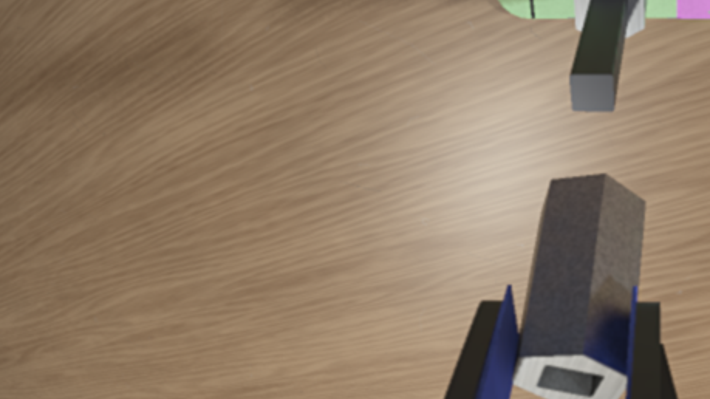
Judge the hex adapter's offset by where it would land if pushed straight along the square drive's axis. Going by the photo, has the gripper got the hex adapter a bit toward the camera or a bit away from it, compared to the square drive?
A bit away from the camera, 6 mm.
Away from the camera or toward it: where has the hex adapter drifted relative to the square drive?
Away from it
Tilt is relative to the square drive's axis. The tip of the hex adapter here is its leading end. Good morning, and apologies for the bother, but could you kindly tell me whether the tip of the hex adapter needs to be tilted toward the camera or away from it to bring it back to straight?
Away
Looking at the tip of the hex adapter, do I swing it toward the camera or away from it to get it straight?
Away
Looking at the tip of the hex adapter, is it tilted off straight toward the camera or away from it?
Toward
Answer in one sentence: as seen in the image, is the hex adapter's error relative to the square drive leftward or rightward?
Its error is rightward.
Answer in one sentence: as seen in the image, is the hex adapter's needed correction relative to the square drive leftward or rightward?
Its needed correction is leftward.
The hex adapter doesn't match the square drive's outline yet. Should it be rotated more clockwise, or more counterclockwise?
It should be rotated more counterclockwise.
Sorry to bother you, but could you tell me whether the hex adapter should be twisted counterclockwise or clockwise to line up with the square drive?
Counterclockwise
